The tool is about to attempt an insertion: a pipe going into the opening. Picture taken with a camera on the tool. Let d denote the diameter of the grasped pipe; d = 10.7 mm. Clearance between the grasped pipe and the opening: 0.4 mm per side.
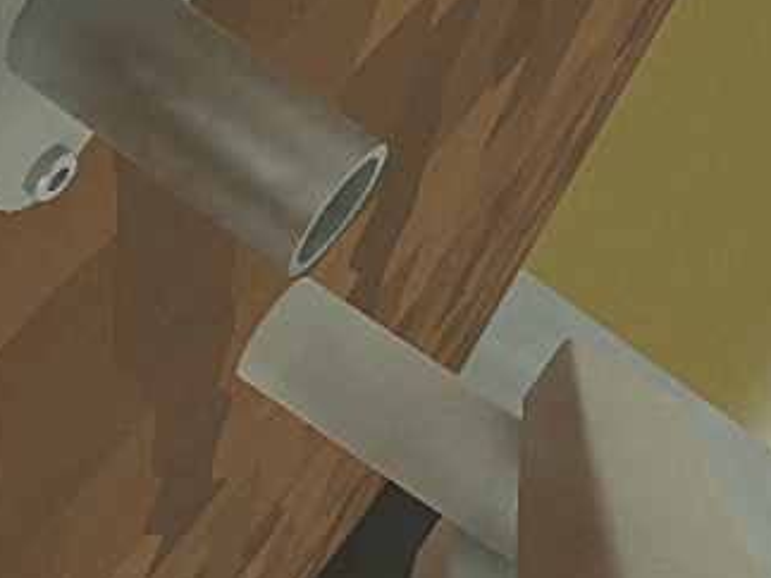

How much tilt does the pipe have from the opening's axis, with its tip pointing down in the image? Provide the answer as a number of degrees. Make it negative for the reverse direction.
+2
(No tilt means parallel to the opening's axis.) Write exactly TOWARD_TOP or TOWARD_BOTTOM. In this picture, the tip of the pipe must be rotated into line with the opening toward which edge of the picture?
TOWARD_TOP
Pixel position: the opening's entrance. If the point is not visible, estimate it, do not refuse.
[338, 210]
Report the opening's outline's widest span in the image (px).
131 px
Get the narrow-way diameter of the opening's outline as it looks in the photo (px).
24 px
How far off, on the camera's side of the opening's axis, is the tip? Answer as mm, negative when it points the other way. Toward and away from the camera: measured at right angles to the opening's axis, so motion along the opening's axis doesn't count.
-5
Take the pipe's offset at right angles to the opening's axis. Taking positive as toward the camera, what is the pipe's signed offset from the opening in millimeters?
-5 mm
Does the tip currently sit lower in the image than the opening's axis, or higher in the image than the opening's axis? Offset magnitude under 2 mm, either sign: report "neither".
lower
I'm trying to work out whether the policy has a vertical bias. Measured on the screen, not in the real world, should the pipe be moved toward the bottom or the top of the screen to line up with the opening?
Top
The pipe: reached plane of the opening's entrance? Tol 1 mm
yes
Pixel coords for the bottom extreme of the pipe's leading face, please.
[239, 376]
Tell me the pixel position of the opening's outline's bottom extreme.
[298, 263]
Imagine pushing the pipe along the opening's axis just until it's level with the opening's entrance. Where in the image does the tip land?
[267, 321]
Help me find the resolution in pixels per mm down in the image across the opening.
11.5
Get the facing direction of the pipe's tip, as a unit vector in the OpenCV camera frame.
[-0.83, -0.54, 0.10]
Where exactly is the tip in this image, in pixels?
[274, 326]
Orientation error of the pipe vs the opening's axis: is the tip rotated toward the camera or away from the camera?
away
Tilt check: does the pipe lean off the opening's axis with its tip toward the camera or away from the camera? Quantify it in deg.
away, 2°
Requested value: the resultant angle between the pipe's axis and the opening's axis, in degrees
3°
